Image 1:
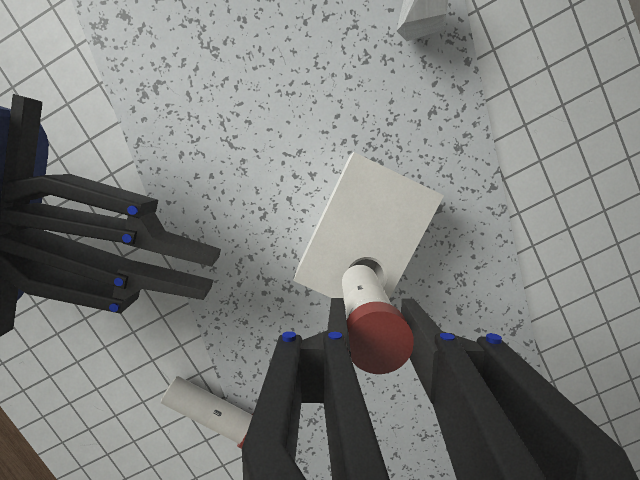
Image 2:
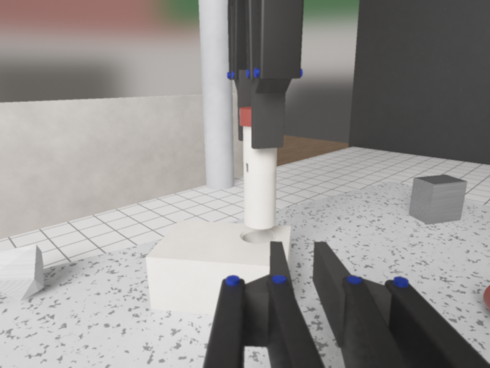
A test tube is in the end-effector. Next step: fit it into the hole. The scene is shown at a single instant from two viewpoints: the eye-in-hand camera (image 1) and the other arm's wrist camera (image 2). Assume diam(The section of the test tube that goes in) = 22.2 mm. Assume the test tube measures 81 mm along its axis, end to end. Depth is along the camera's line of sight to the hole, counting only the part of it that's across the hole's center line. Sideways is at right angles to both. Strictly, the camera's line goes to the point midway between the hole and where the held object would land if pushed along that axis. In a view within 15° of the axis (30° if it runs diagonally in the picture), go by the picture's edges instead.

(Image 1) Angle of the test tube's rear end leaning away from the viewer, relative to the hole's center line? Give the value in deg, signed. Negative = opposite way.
0
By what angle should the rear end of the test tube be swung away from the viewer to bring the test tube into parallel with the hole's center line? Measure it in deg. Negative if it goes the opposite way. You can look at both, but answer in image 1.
0
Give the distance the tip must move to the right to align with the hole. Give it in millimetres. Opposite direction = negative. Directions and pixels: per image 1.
5
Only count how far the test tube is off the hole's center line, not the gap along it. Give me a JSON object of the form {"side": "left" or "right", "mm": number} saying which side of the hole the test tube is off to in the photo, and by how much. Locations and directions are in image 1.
{"side": "left", "mm": 5}
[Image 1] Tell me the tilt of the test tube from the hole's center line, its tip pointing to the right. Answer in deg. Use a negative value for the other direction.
0
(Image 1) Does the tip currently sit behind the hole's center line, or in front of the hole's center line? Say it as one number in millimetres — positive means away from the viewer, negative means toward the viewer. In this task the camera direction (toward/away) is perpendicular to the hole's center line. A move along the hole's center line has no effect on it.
-2
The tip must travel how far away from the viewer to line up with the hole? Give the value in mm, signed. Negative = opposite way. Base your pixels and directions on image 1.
2
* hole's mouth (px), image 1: [366, 276]
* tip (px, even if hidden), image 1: [359, 281]
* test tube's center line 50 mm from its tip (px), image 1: [369, 312]
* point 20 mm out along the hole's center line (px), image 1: [370, 286]
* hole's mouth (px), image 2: [258, 235]
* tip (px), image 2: [260, 223]
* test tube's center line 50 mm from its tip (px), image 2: [260, 154]
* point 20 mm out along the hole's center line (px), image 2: [258, 209]
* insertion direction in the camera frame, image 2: [0.01, 0.96, 0.28]
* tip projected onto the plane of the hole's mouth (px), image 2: [260, 238]
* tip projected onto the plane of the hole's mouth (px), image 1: [357, 276]
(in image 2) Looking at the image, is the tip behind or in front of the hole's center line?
in front
